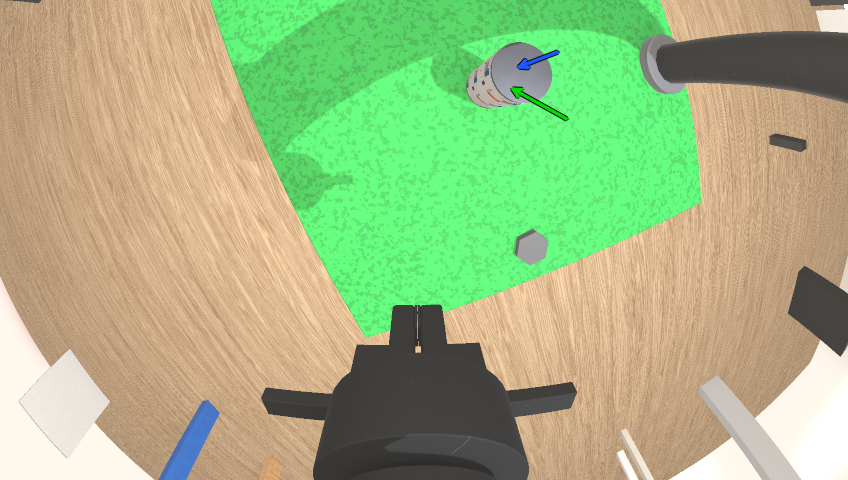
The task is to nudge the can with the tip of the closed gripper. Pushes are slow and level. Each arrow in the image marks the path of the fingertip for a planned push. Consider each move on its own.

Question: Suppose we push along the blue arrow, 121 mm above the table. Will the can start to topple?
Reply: Yes

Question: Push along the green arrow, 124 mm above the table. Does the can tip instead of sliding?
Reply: Yes
